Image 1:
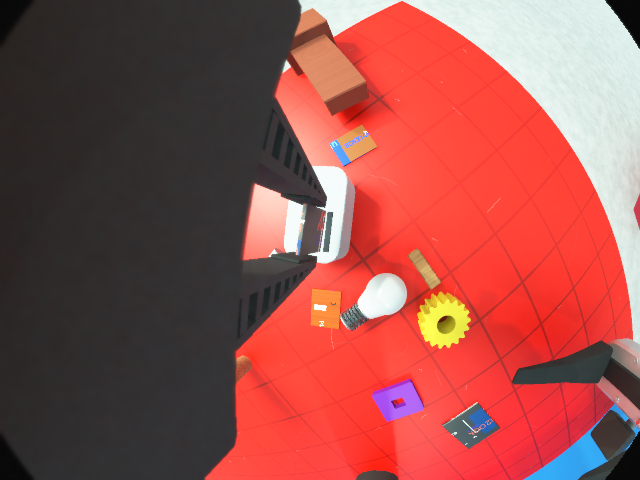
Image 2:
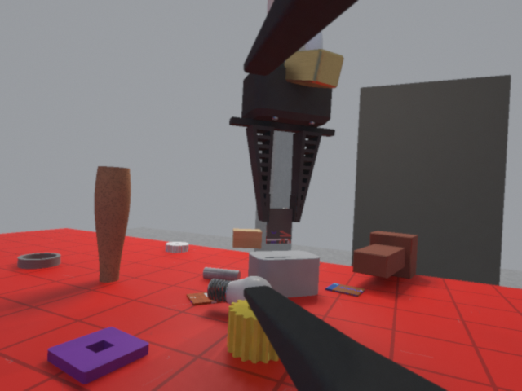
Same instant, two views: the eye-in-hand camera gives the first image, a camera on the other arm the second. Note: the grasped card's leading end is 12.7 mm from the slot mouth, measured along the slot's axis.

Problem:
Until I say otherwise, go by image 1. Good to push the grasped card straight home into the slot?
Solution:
No. Turn the grasped card 3 deg counterclockwise, as seen from its back end. Then slide it straight in.
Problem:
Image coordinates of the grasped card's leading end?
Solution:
(321, 231)
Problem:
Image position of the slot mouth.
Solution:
(328, 231)
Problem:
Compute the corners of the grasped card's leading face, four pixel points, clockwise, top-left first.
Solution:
(323, 210), (326, 211), (320, 251), (316, 251)
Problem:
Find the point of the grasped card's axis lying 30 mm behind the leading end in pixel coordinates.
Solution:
(302, 229)
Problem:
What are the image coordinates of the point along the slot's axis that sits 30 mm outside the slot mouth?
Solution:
(312, 229)
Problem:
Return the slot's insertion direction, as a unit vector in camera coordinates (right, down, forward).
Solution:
[0.29, 0.00, 0.96]
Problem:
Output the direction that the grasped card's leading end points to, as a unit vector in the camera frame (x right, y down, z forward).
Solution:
[0.30, -0.01, 0.96]
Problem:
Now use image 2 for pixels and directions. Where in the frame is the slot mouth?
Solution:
(278, 257)
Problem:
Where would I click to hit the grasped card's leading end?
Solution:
(278, 243)
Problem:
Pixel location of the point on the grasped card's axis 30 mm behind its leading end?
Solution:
(279, 210)
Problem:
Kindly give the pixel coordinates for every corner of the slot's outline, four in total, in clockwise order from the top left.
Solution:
(264, 257), (289, 256), (291, 257), (265, 258)
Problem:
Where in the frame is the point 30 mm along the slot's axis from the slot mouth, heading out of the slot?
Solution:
(279, 224)
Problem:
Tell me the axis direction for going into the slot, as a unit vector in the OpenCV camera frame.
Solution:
[-0.05, 1.00, 0.01]
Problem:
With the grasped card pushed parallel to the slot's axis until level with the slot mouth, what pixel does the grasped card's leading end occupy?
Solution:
(277, 257)
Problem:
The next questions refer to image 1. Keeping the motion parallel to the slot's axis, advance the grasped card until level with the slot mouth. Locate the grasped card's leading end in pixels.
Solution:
(327, 231)
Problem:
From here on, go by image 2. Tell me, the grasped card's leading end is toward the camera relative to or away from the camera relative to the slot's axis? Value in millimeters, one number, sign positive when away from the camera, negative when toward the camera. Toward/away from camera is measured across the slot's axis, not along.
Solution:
0.3
